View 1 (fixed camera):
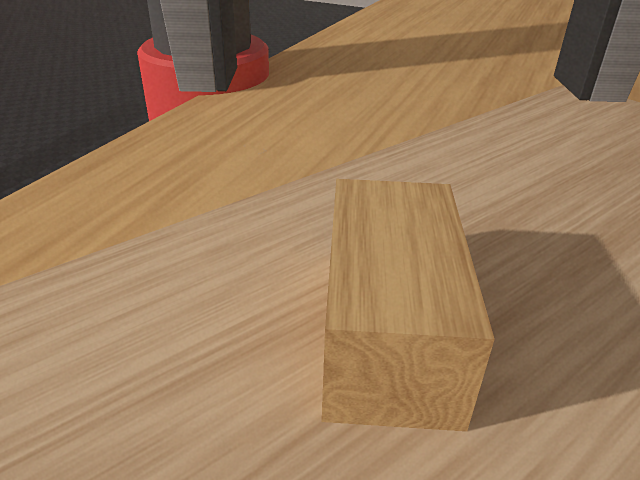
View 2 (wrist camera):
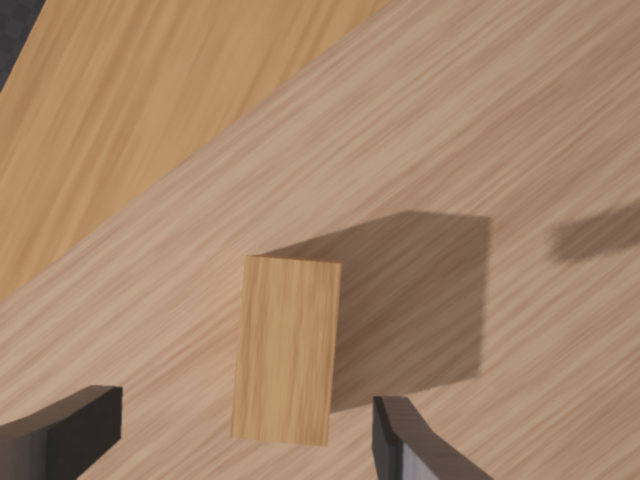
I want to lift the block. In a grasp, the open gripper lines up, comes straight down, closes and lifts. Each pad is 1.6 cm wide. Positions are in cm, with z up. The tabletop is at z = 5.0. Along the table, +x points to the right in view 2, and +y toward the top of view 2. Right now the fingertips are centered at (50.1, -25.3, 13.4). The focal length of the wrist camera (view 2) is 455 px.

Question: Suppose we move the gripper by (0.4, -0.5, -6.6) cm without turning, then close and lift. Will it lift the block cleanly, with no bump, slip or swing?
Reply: Yes

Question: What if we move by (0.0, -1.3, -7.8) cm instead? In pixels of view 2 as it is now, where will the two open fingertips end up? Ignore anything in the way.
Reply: (199, 380) and (357, 385)

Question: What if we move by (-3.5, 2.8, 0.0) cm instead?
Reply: (7, 319) and (252, 327)

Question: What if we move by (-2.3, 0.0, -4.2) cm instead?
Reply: (114, 372) and (302, 379)
